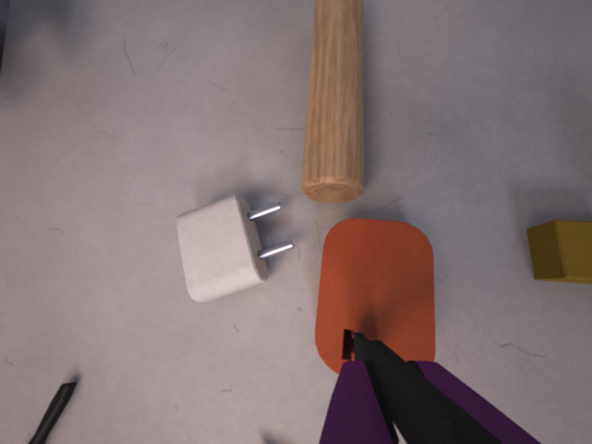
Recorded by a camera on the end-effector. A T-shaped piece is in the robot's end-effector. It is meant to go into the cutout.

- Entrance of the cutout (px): (357, 345)
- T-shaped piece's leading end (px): (367, 346)
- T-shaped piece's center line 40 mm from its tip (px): (435, 419)
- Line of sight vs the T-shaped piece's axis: 22°
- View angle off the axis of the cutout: 11°
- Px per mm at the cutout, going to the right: 3.0
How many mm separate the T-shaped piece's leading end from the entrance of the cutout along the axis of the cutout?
Unclear from nearly end-on: probably 0 to 5 mm. A side view would help.
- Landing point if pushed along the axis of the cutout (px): (366, 344)
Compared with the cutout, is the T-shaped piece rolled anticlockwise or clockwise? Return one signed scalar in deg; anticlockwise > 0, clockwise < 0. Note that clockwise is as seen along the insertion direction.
7
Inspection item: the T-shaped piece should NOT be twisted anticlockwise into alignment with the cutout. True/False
True
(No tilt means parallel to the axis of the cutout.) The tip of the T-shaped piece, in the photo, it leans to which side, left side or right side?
left
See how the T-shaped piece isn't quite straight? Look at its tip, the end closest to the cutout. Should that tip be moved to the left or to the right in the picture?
Right
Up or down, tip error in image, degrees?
Up 5°
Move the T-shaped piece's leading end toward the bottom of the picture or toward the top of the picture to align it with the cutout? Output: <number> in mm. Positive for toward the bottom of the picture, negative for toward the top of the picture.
0.4
